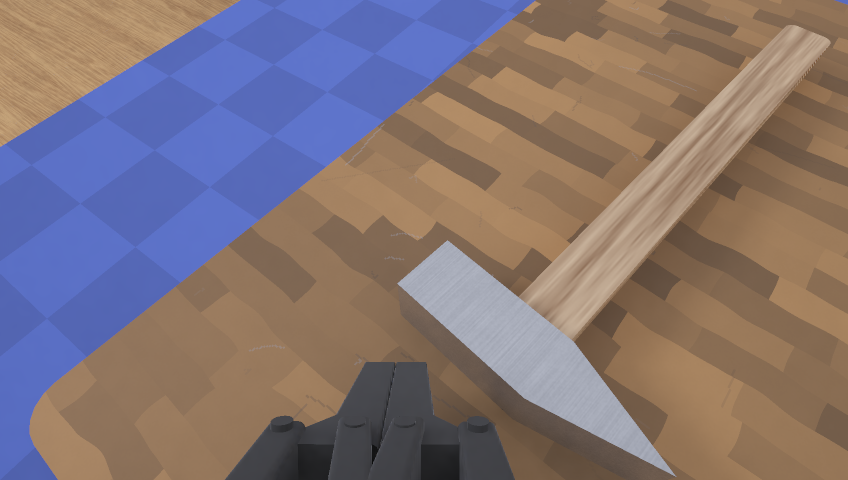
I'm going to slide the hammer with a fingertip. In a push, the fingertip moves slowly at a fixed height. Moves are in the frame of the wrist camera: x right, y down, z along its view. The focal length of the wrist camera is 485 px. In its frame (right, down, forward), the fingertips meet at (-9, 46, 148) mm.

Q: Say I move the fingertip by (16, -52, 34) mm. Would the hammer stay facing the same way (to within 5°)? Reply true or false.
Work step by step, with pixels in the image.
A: The push goes from (395, 391) to (443, 226).
In the image, it goes mostly up.
The center of mass is at (536, 317).
The push's line passes left of the center of mass.
Pushing up, left of the center of mass, turns it clockwise.
Answer: false

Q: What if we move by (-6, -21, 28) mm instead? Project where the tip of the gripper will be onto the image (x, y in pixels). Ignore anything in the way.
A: (384, 310)

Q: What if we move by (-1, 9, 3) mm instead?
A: (392, 417)

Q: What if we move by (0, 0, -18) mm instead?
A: (392, 412)

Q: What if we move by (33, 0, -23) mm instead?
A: (518, 420)
